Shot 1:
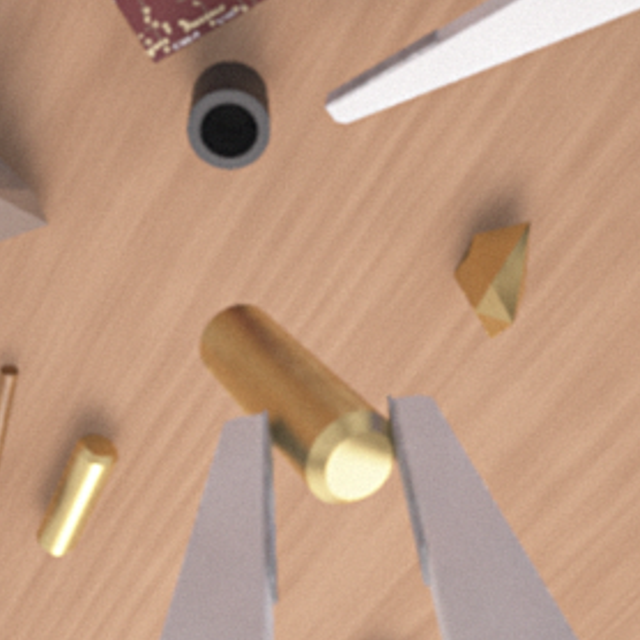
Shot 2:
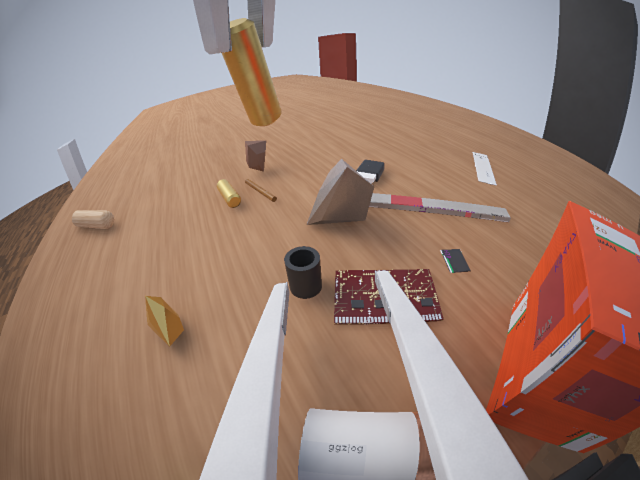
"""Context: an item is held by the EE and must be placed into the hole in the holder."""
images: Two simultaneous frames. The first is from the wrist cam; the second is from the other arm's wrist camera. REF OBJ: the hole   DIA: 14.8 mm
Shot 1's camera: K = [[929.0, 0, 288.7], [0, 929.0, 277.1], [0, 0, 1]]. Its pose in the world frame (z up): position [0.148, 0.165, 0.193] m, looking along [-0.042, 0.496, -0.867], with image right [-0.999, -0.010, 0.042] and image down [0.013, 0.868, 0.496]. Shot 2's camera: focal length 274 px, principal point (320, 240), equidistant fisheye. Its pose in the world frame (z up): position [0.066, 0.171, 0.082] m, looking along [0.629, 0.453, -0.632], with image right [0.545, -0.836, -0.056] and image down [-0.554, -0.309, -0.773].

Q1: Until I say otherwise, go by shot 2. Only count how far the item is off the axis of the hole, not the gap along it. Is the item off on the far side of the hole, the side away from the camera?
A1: Yes
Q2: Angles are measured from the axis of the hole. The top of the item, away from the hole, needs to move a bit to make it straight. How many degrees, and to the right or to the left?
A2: 9° to the right
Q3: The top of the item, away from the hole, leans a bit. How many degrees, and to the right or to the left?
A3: 9° to the left
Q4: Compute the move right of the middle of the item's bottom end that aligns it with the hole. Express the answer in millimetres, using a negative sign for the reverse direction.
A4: 7.6
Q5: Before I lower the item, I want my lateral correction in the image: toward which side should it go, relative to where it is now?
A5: The right.
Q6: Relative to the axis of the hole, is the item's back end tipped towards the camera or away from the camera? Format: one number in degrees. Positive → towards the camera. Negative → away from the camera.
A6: 23
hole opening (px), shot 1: (229, 131)
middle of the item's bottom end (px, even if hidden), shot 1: (233, 337)
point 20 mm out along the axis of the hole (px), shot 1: (227, 162)
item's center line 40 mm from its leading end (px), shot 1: (339, 444)
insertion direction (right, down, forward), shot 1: [-0.04, -0.50, 0.87]
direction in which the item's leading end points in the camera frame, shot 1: [-0.43, -0.32, 0.84]
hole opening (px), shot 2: (301, 257)
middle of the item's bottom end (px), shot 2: (266, 118)
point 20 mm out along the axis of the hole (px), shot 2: (298, 230)
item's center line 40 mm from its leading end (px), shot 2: (237, 37)
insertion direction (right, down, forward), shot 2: [0.06, 0.77, 0.63]
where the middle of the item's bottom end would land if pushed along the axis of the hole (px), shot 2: (288, 254)
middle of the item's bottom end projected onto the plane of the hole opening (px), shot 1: (236, 164)
